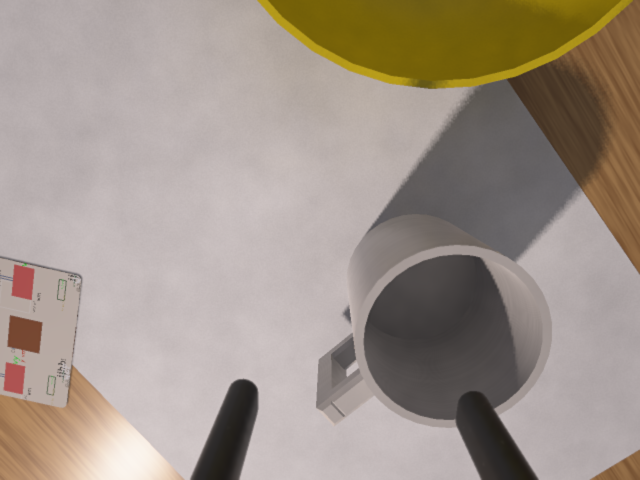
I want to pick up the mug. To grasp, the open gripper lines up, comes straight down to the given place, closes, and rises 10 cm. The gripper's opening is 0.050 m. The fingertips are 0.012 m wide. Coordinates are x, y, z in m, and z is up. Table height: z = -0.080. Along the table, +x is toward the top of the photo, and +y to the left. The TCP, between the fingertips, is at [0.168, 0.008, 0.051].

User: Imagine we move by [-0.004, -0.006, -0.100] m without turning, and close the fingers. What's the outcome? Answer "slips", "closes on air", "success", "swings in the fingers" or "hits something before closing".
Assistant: success

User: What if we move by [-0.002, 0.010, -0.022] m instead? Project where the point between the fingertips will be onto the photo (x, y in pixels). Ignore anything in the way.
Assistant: [320, 368]

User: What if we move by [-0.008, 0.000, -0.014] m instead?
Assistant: [353, 401]

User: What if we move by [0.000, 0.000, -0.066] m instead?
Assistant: [346, 308]

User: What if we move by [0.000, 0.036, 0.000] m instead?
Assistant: [215, 401]
